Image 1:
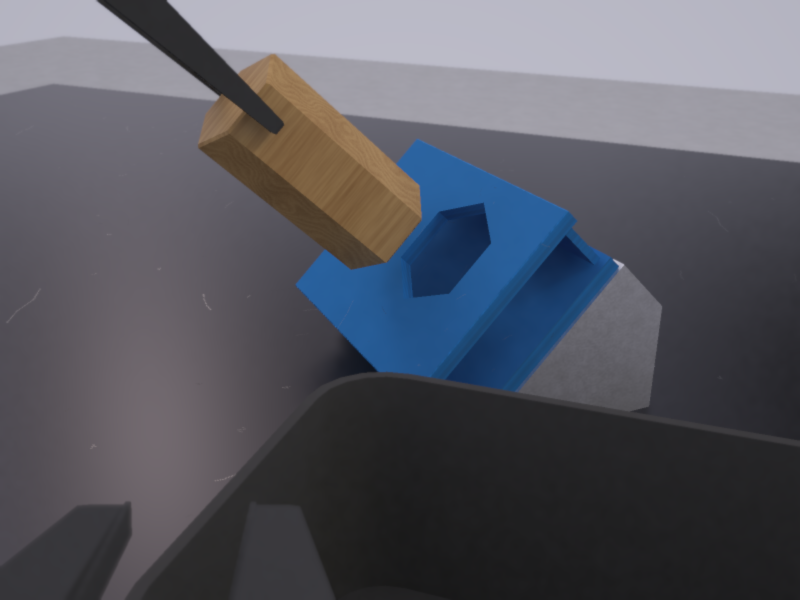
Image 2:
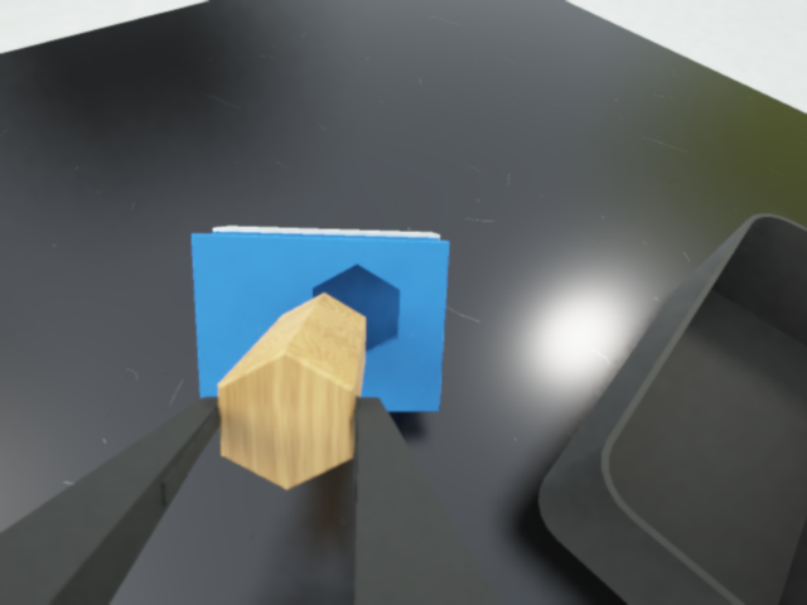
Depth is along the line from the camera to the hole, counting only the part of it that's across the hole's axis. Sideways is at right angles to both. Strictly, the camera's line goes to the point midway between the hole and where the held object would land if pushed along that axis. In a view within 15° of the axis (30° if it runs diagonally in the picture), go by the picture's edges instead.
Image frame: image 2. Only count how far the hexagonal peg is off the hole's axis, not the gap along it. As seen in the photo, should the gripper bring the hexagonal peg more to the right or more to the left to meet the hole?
It should bring it more to the right.
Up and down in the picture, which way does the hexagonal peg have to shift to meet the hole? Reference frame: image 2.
Up
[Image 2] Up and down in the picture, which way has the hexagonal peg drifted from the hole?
Down
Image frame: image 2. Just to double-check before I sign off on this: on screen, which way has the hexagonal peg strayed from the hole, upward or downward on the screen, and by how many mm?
Downward, 6.4 mm
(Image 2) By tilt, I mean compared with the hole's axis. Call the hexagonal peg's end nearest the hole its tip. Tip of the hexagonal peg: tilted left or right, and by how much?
Right by 3°
